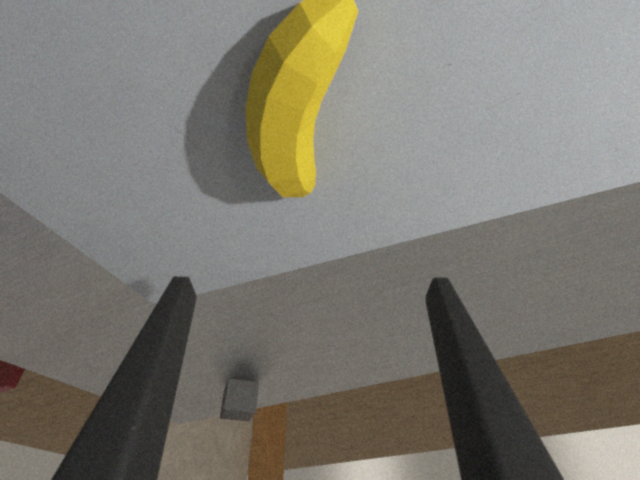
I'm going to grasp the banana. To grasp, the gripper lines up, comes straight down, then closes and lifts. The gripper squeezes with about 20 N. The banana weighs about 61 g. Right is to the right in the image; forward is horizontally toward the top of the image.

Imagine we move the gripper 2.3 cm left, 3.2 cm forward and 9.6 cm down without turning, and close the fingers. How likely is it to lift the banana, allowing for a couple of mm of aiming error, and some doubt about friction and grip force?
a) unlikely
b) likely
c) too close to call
b

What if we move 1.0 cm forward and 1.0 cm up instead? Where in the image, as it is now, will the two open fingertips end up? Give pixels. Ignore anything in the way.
(179, 293) and (440, 294)

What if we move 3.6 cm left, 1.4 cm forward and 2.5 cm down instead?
(106, 214) and (335, 216)

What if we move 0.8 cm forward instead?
(187, 274) and (433, 275)

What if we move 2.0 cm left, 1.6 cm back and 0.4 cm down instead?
(155, 300) and (370, 301)
